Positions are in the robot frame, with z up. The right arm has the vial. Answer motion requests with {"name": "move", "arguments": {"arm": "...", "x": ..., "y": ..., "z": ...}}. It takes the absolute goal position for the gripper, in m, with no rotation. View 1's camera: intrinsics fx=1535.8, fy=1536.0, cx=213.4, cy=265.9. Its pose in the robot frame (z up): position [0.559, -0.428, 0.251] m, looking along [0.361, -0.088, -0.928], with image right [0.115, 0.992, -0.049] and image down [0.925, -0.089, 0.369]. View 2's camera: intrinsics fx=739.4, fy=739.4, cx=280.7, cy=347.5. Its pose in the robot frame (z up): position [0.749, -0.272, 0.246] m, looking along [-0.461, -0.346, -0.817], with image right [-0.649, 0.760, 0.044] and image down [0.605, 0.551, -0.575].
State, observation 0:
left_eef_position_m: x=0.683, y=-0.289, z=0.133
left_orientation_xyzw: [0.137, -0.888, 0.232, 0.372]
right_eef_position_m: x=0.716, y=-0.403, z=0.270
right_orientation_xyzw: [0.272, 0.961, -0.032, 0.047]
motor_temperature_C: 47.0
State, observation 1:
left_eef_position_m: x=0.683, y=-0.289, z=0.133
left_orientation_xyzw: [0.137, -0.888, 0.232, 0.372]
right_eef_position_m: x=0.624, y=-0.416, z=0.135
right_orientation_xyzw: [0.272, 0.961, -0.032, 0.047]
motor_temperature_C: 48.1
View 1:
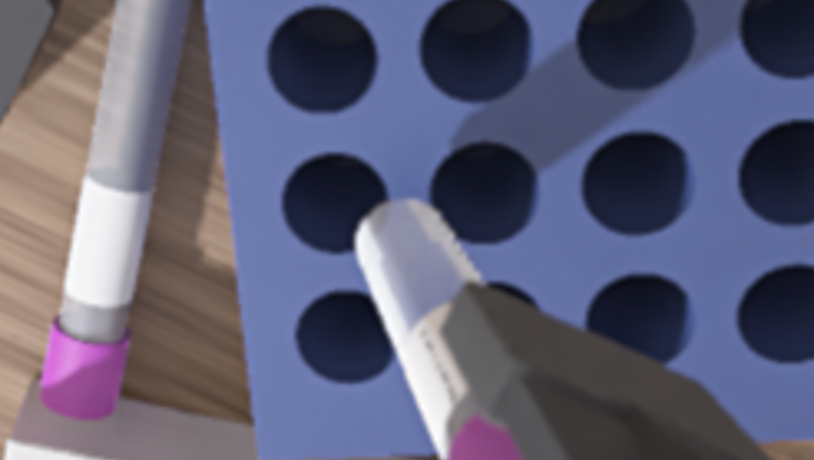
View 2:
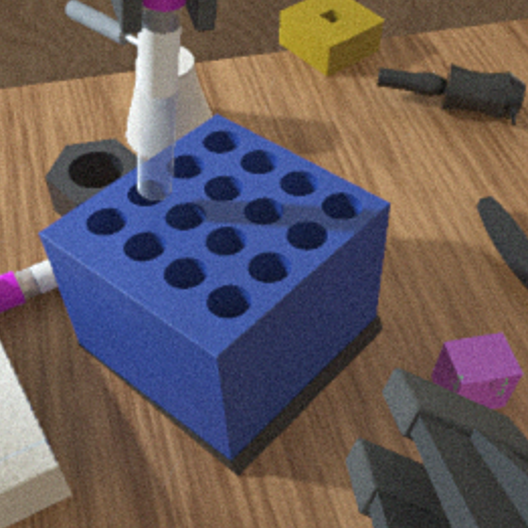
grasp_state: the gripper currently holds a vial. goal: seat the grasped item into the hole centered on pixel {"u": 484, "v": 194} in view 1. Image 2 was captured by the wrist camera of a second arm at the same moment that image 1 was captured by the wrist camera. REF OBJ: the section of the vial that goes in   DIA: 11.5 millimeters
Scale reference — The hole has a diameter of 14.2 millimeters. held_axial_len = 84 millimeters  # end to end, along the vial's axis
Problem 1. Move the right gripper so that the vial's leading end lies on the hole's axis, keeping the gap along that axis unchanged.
{"name": "move", "arguments": {"arm": "right", "x": 0.621, "y": -0.405, "z": 0.136}}
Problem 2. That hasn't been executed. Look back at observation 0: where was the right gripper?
x=0.716, y=-0.403, z=0.270
